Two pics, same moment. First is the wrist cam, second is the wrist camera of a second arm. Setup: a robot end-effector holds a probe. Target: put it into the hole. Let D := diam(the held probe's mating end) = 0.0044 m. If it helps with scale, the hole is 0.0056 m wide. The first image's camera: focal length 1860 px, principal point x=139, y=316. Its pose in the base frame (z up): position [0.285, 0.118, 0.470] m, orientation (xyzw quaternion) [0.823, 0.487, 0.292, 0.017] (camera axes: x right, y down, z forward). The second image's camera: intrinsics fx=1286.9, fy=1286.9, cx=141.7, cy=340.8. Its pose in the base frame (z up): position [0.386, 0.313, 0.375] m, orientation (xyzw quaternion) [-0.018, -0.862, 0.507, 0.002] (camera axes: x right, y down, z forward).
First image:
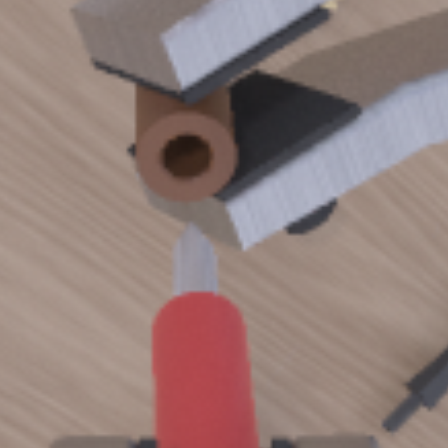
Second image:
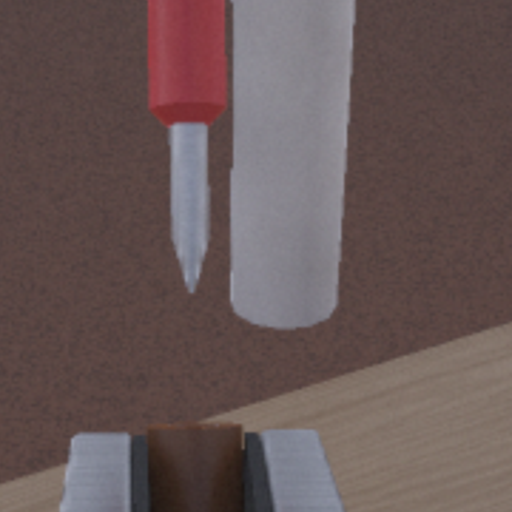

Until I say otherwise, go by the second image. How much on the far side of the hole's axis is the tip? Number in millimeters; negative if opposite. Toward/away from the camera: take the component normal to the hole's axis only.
0.0
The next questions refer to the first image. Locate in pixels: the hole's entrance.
x=186, y=158
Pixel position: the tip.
x=191, y=224
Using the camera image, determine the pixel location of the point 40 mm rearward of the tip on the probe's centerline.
x=206, y=441
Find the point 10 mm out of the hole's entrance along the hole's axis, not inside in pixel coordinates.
x=189, y=199
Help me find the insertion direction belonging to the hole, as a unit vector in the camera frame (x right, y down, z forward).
[-0.01, -0.52, 0.85]
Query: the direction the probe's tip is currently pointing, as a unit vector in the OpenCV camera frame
[-0.01, -0.52, 0.85]
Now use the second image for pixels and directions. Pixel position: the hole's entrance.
x=194, y=425
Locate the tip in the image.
x=191, y=293
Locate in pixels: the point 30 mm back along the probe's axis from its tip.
x=186, y=38
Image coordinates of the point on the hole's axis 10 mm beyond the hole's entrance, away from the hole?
x=192, y=340
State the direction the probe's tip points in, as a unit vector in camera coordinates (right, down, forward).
[0.02, 1.00, 0.00]
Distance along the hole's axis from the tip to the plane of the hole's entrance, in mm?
15.6 mm
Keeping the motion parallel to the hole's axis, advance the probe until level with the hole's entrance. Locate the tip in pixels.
x=194, y=425
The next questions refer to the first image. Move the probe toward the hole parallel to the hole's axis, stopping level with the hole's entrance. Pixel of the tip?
x=186, y=158
